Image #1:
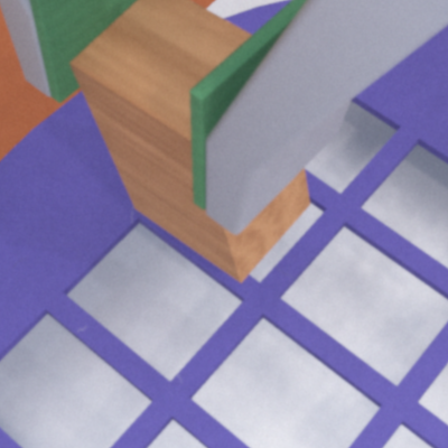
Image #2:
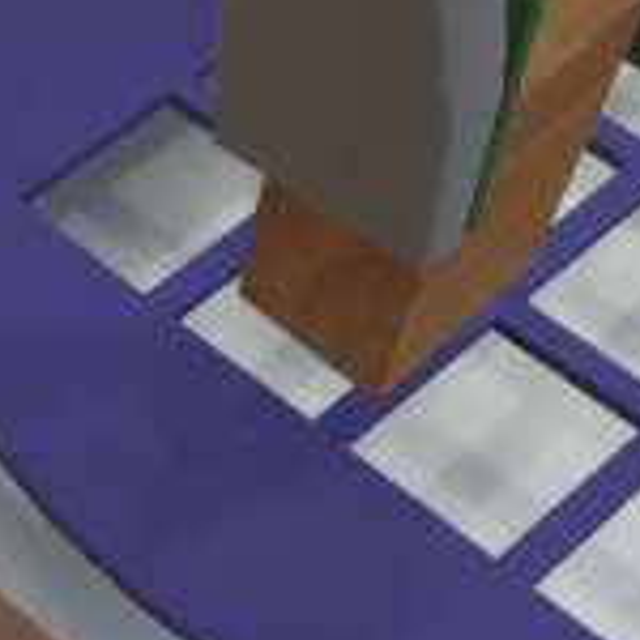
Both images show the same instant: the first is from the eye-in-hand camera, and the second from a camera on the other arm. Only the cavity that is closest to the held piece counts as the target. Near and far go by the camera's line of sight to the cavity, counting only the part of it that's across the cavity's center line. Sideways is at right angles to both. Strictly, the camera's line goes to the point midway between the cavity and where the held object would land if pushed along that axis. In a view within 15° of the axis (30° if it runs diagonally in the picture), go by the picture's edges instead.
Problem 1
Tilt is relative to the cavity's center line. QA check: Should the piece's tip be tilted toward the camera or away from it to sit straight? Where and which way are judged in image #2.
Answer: The tip should be tilted 7° toward the camera.
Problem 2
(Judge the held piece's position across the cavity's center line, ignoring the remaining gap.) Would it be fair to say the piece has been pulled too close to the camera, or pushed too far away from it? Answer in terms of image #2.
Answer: pulled
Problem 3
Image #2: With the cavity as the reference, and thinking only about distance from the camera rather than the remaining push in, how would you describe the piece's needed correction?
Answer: Further from the camera
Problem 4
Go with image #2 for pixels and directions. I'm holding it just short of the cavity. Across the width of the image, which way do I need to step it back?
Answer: To the left.
